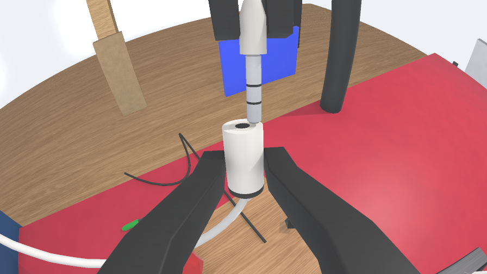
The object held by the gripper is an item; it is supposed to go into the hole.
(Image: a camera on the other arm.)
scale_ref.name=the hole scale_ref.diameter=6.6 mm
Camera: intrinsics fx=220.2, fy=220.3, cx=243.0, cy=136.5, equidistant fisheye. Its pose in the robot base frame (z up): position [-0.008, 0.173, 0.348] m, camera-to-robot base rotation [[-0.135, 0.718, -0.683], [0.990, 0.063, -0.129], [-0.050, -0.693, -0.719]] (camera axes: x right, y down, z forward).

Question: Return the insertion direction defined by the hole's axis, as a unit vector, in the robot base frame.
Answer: [0.37, 0.06, -0.93]

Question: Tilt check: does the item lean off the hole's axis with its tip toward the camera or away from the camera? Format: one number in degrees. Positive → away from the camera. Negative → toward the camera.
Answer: 2

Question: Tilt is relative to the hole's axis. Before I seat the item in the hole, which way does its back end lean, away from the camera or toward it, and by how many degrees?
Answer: Toward the camera, by 2 degrees.

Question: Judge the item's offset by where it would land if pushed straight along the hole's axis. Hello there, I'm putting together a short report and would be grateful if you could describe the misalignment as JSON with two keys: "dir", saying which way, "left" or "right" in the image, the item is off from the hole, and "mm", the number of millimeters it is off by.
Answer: {"dir": "right", "mm": 5}

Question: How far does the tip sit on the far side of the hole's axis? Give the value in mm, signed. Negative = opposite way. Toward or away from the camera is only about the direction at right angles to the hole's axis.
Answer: 1

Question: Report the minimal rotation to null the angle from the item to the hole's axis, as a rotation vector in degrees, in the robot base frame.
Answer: [2, -2, 1]

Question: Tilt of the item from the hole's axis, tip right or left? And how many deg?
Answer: left, 1°

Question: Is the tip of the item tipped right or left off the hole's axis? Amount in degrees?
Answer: left, 1°

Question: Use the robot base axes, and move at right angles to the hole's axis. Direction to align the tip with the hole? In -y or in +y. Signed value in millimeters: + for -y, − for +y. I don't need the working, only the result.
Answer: 5

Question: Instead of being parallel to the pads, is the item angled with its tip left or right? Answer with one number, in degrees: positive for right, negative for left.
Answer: -1

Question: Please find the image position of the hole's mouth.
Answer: [242, 125]

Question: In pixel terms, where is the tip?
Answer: [254, 121]

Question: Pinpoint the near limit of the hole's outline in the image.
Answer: [242, 128]

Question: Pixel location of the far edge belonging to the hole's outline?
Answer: [242, 123]

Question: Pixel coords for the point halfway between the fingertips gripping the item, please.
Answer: [253, 36]

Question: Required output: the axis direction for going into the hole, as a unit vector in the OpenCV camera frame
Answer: [0.05, 0.91, 0.41]

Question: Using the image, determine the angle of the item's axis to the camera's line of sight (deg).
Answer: 68°

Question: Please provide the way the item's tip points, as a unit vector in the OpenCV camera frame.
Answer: [0.03, 0.90, 0.44]

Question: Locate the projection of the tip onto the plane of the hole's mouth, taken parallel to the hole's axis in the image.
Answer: [254, 124]
